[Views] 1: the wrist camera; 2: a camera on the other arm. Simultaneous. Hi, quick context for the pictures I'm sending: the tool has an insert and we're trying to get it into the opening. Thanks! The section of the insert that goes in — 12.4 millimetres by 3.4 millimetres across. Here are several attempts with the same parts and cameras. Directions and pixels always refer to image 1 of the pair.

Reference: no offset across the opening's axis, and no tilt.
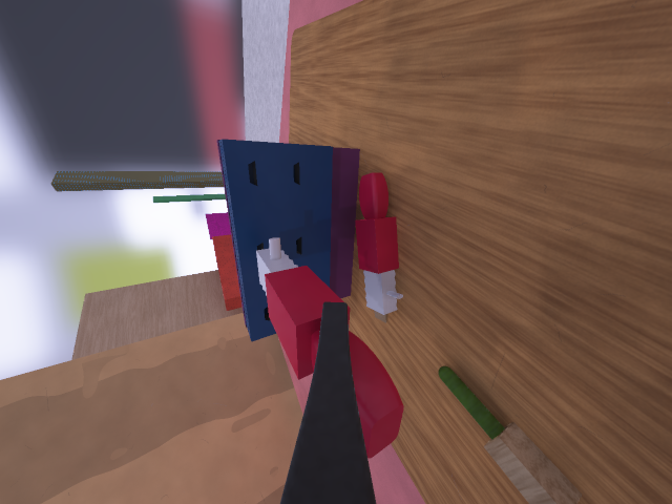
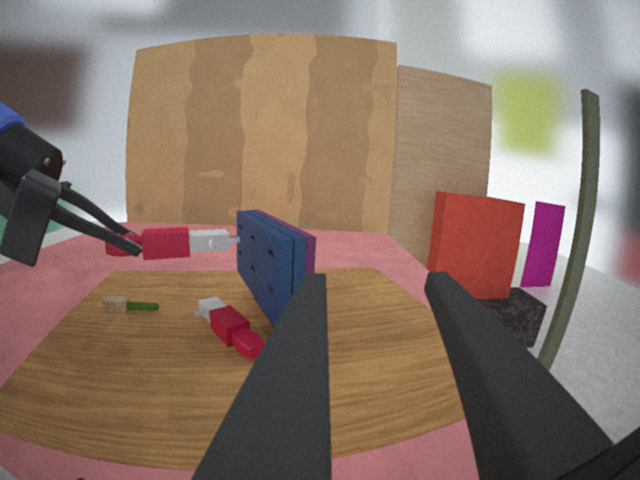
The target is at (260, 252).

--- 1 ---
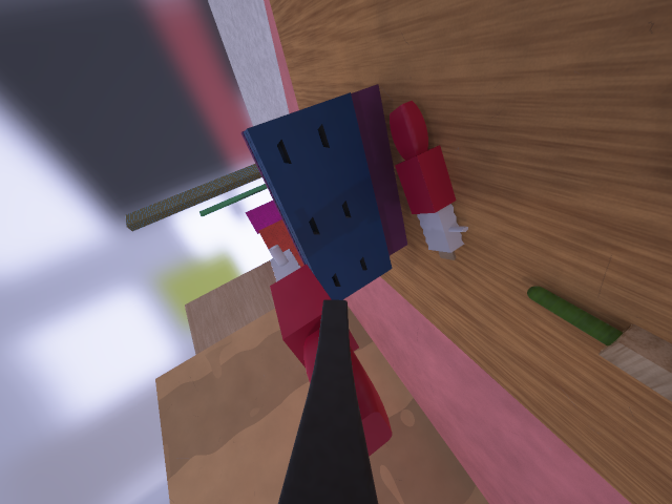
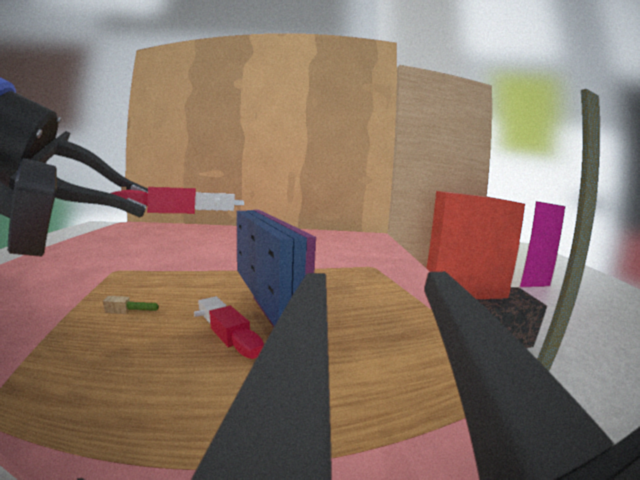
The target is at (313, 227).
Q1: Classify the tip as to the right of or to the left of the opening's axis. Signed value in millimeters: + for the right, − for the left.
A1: -21.6
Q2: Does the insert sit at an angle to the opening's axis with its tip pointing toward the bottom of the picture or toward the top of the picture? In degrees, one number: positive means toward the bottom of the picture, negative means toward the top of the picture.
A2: +2
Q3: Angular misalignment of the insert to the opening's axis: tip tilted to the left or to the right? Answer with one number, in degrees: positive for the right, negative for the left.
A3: +5
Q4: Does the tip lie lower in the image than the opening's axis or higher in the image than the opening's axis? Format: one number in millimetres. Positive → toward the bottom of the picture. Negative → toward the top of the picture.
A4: +17.6
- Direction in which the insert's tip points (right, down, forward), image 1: [-0.37, -0.32, 0.88]

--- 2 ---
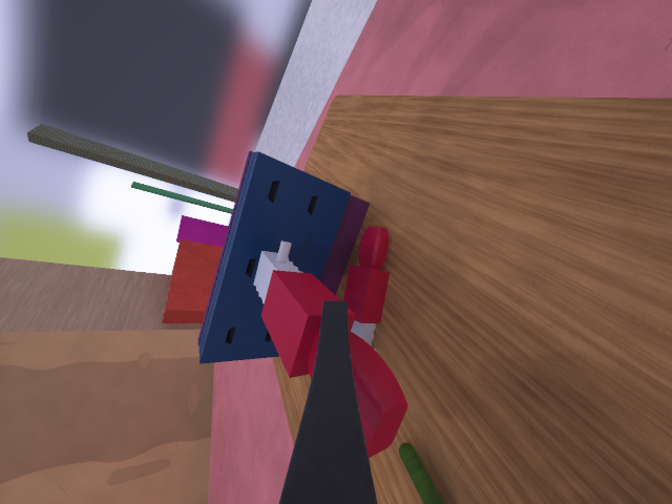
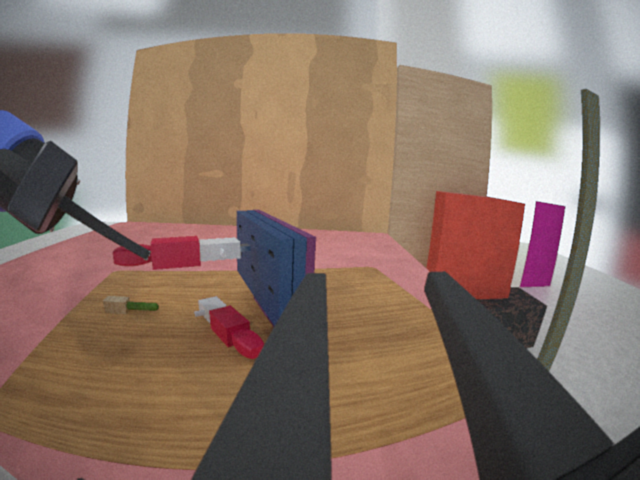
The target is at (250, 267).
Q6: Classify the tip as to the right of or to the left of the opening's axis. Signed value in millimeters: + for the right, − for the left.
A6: +7.8
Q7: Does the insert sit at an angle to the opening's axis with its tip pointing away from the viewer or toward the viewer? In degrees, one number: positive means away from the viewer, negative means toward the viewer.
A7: +1
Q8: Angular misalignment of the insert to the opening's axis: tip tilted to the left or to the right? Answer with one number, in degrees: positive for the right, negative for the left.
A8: -1
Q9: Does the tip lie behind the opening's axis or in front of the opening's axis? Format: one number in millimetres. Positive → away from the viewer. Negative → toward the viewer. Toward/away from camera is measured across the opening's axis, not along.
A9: -0.1
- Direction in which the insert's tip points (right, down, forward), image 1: [-0.51, -0.31, 0.80]

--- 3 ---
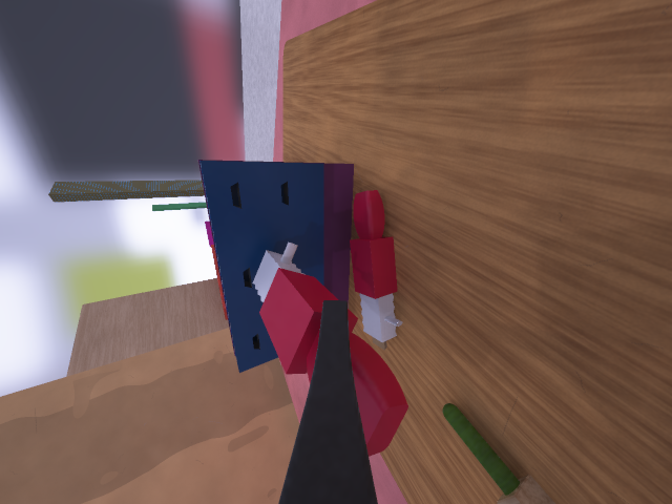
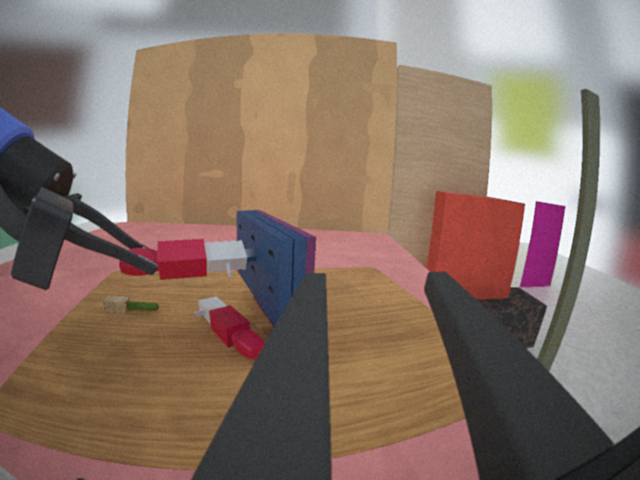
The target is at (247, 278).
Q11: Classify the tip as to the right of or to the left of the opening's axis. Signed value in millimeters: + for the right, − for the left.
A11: +12.8
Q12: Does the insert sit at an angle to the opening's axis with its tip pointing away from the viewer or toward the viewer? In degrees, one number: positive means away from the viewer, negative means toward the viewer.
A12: 0
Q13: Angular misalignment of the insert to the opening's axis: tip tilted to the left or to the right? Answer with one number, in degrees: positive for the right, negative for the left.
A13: 0
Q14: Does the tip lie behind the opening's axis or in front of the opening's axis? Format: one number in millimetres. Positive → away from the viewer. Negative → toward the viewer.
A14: -2.8
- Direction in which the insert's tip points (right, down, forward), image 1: [-0.50, -0.31, 0.81]
